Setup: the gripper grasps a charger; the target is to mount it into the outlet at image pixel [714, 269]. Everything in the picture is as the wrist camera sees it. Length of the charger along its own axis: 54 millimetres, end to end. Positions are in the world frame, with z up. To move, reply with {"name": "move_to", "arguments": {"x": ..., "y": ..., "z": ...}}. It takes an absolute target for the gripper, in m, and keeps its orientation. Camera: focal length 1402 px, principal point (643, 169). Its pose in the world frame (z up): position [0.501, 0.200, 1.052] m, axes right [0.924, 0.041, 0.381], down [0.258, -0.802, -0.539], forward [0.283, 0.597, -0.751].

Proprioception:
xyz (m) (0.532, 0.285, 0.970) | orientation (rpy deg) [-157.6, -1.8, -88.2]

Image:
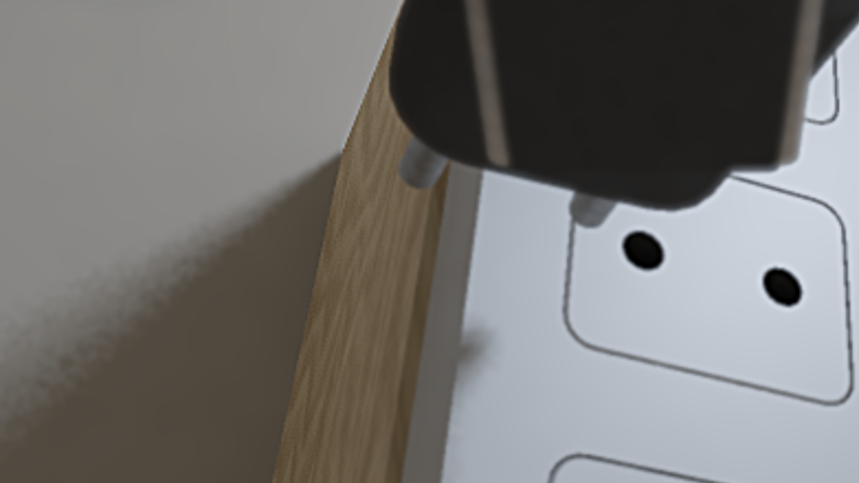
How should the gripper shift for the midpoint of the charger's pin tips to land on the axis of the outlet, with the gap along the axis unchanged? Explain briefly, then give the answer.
Now at (0.532, 0.285, 0.970)
Move by (0.031, 0.007, 0.000)
x: 0.532 + 0.031 = 0.563
y: 0.285 + 0.007 = 0.292
z: 0.970 + 0.000 = 0.970
So: {"name": "move_to", "arguments": {"x": 0.563, "y": 0.292, "z": 0.970}}

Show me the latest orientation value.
[-157.6, -1.8, -88.2]
